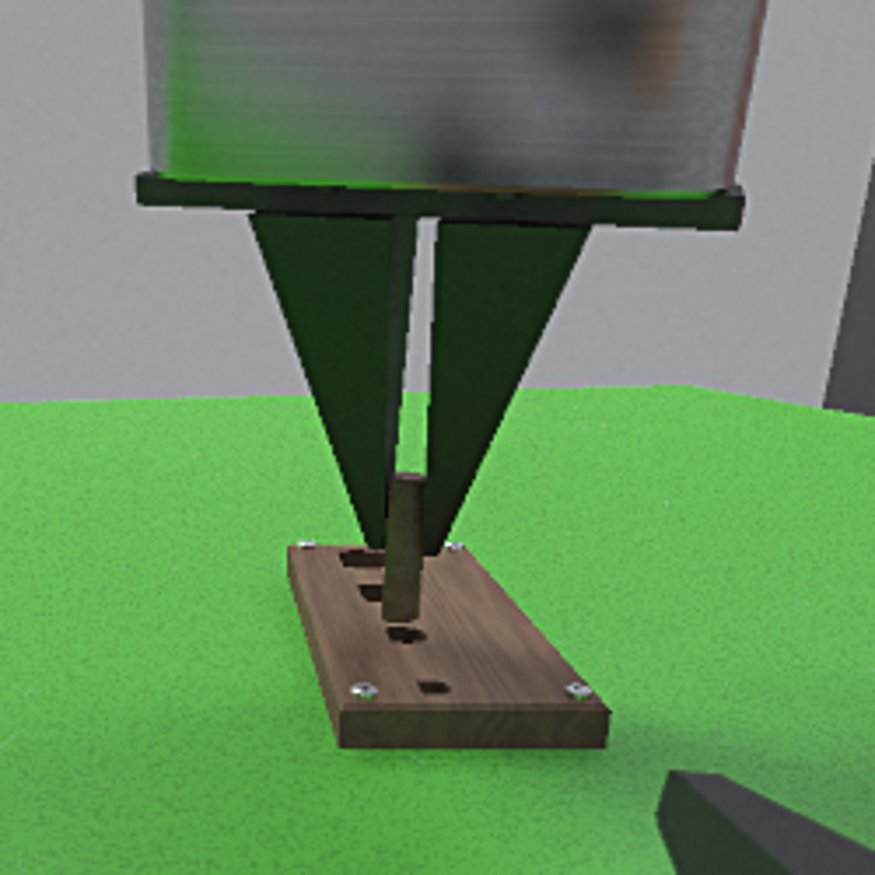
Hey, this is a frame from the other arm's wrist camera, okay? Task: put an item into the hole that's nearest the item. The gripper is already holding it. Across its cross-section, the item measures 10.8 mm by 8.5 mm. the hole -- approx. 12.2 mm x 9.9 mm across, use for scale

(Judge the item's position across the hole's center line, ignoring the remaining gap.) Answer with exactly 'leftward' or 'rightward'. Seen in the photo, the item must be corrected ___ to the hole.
rightward
